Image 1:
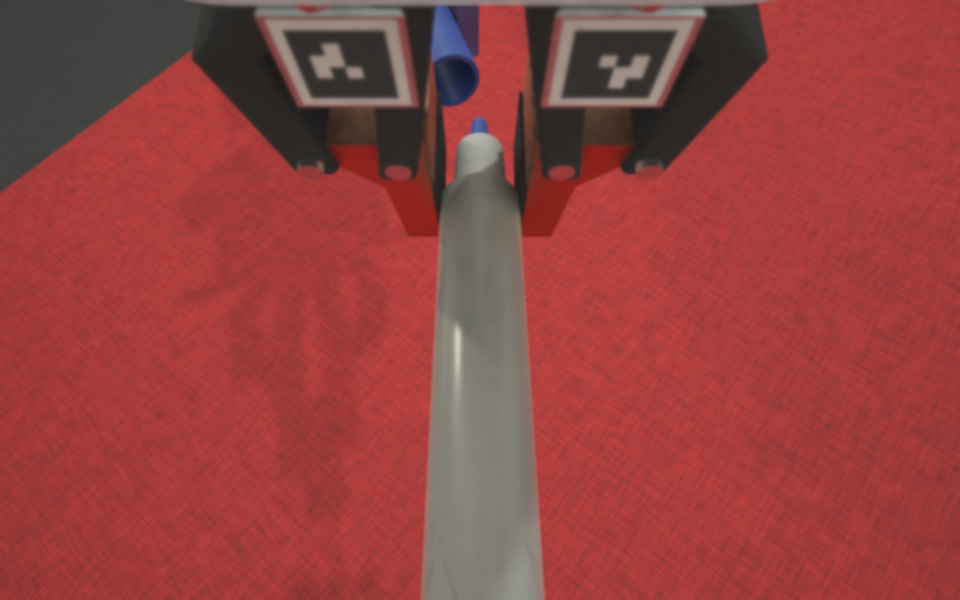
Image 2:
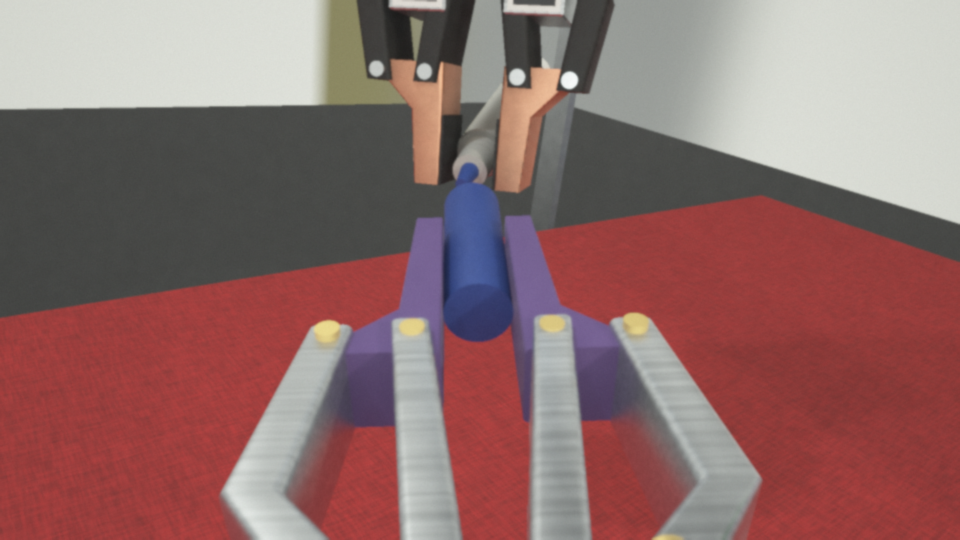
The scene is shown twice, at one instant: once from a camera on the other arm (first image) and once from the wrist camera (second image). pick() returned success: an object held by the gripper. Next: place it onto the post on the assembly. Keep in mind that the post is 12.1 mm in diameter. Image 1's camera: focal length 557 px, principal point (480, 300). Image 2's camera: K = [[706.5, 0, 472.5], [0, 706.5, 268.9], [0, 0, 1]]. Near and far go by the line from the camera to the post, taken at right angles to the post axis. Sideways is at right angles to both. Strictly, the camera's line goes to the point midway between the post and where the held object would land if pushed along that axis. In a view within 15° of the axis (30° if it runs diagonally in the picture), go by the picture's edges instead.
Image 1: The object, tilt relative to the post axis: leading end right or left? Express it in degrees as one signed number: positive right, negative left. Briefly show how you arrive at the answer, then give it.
Leading end at (452, 82)
20 mm back along its center line: (435, 41)
If it were straight, that would be at (453, 39)
The difference has a component of 18.7 px left
At about 3.58 px/mm, that's 18.7 / 3.58 = 5.2 mm
Its back end leans asin(5.2 / 20) = 15° that way, so its leading end points right
Answer: 15
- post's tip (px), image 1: (479, 123)
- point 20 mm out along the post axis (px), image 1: (479, 75)
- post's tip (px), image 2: (461, 184)
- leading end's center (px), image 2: (471, 207)
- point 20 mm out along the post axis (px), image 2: (443, 212)
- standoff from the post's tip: 16.0 mm
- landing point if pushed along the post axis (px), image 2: (484, 184)
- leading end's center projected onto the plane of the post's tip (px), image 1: (450, 121)
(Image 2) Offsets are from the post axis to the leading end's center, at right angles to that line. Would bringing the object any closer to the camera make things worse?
Yes
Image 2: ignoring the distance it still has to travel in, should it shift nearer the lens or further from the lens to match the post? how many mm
further from the lens, 4.0 mm
